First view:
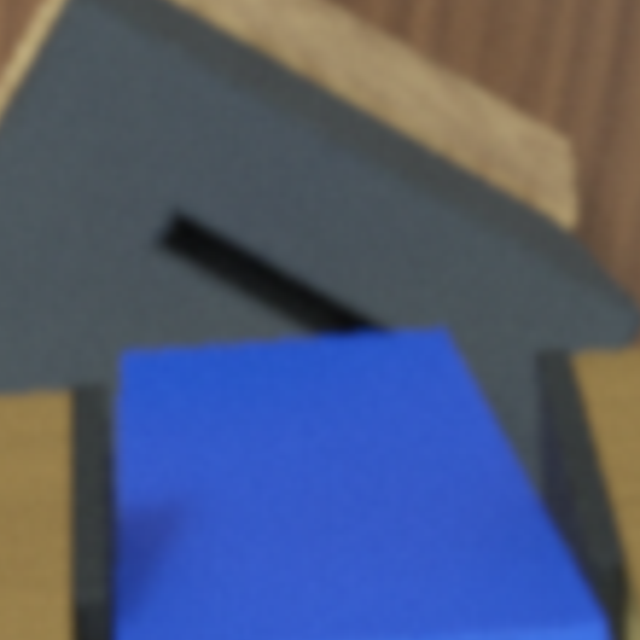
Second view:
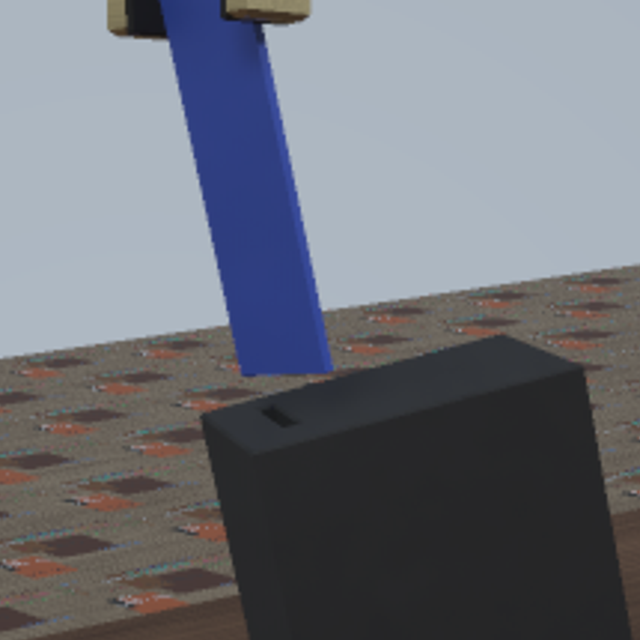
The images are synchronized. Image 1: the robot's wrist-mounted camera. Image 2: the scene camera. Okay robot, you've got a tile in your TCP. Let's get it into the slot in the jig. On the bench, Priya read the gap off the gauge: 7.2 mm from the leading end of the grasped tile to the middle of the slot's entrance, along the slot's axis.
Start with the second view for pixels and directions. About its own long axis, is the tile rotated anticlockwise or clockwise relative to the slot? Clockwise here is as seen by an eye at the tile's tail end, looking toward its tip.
anticlockwise
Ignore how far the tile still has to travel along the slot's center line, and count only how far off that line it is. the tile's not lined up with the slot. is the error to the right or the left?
to the right
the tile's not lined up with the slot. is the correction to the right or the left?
to the left
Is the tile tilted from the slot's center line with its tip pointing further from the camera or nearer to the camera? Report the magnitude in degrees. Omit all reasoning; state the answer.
0°
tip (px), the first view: (283, 357)
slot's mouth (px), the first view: (309, 308)
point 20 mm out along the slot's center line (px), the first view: (322, 349)
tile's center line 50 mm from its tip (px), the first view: (317, 489)
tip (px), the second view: (286, 373)
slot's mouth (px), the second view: (278, 415)
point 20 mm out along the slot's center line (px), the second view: (256, 309)
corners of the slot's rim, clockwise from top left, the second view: (257, 408), (272, 404), (300, 422), (285, 426)
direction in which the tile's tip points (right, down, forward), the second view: [0.22, 0.93, 0.28]
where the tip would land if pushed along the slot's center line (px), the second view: (294, 411)
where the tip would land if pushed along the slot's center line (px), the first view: (280, 342)
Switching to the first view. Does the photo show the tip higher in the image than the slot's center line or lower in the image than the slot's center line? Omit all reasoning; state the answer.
lower
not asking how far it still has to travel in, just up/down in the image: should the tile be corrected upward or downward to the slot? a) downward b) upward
b
